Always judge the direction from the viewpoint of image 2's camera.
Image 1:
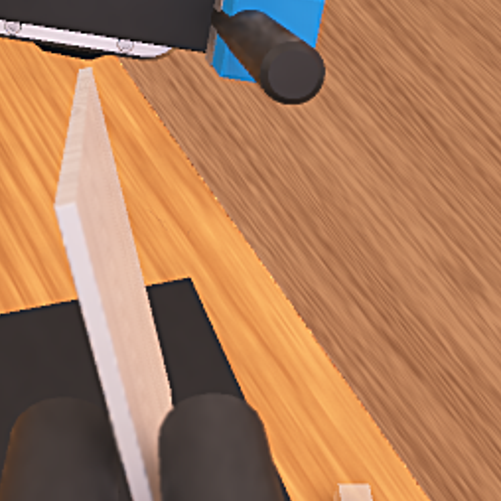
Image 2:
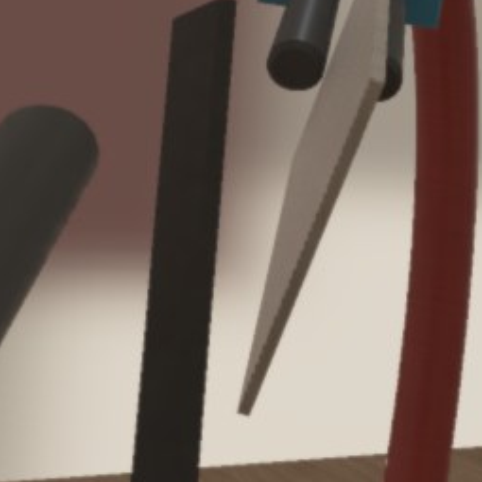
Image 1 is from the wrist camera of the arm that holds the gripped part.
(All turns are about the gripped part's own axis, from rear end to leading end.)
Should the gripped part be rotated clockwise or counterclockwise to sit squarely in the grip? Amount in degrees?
12° counterclockwise
